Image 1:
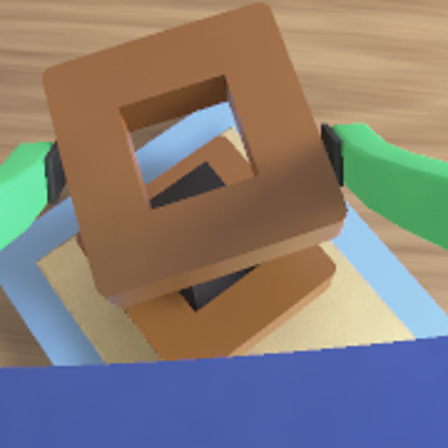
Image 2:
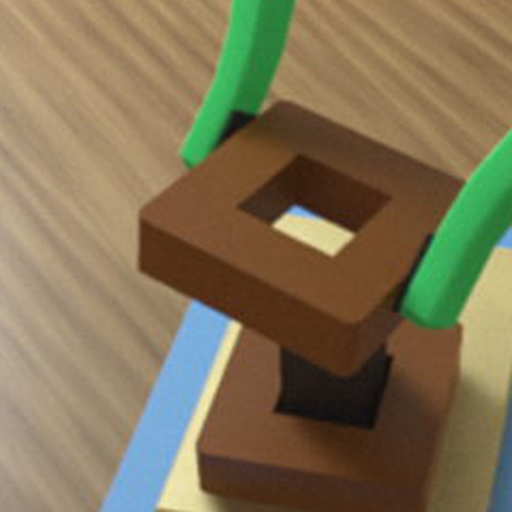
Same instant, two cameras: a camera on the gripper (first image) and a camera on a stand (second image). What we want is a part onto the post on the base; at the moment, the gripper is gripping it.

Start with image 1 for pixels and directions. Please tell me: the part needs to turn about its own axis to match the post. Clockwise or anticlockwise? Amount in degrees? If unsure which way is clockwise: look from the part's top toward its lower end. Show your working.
Across its lower end, its midline runs from (82, 199) to (304, 128)
Matched to the post, that would run from (98, 233) to (285, 96)
So it's rolled about 20° clockwise
So: Anticlockwise, 20°
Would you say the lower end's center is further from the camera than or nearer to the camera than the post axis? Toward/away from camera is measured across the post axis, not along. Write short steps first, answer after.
Image 1: lower end at (193, 163), post at (197, 214)
Image 2: lower end at (309, 256), post at (334, 292)
Let g be the gap along the axis, d the offset away from image 1's camera, and s the offset to the right in image 1
s ≈ 0.9 mm
In image 1 it looks 10.2 mm out along the axis: 0.36 g + 0.93 d - 0.01 s = 10.2
In image 2 it looks 6.9 mm out along the axis: 0.71 g - 0.52 d + 0.47 s = 6.9
Solving: g = 13.4 mm, d = 5.8 mm
So: Further
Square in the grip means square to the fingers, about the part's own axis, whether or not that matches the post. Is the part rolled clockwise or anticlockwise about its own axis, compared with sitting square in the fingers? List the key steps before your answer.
Across its lower end, its midline runs from (82, 199) to (304, 128)
Square in the fingers, that would run from (78, 173) to (310, 153)
So it's rolled about 14° anticlockwise
So: Anticlockwise
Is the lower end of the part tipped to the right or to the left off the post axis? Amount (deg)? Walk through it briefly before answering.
Lower end at (193, 163)
10 mm back along its center line: (188, 146)
If it were straight, that would be at (190, 141)
The difference has a component of 2.4 px to the left
At about 5.3 px/mm, that's 2.4 / 5.3 = 0.5 mm
Its top leans asin(0.5 / 10) = 3° that way, so its lower end points to the right
So: Right, 3°
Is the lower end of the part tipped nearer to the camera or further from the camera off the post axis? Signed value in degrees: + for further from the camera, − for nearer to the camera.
5
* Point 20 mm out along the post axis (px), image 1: (191, 177)
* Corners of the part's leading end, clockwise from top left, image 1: (55, 97), (267, 30), (345, 235), (113, 311)
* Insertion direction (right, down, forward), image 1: [-0.03, 0.44, 0.90]
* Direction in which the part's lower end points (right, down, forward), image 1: [0.00, 0.35, 0.94]
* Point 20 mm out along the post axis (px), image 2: (333, 216)
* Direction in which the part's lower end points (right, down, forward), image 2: [-0.14, 0.78, 0.62]
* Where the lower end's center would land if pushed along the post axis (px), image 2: (310, 306)
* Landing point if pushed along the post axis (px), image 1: (197, 189)
